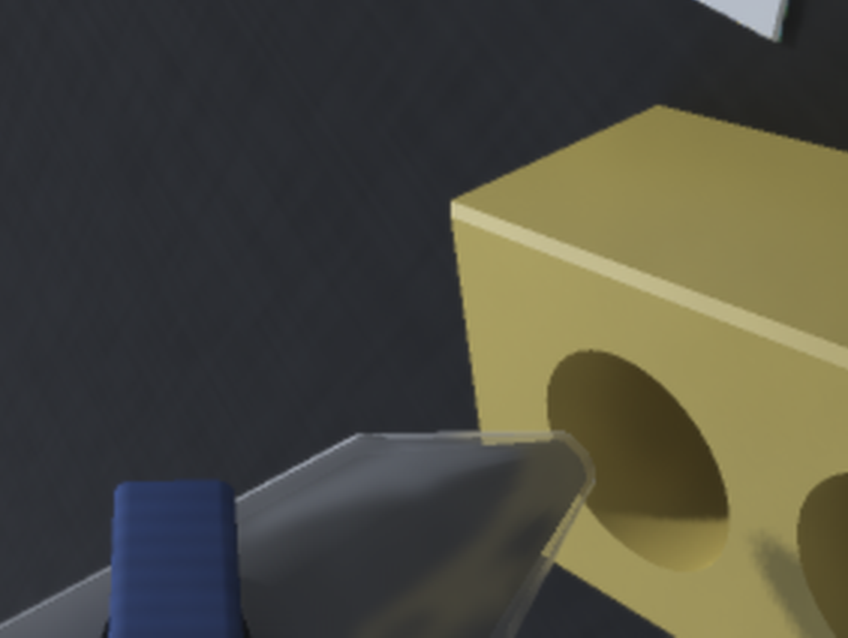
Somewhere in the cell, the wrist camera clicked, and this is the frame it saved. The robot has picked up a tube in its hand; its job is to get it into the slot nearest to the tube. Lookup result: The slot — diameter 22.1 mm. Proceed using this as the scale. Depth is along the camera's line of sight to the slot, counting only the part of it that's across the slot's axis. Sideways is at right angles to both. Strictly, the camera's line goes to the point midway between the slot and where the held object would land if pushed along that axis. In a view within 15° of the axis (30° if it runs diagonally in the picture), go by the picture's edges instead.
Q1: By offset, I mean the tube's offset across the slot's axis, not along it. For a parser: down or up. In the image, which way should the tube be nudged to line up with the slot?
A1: down
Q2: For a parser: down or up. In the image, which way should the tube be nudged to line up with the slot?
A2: down
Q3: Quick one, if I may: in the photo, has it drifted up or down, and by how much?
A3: Up, 2.6 mm
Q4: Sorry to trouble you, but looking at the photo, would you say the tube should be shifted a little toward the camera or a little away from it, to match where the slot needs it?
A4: away
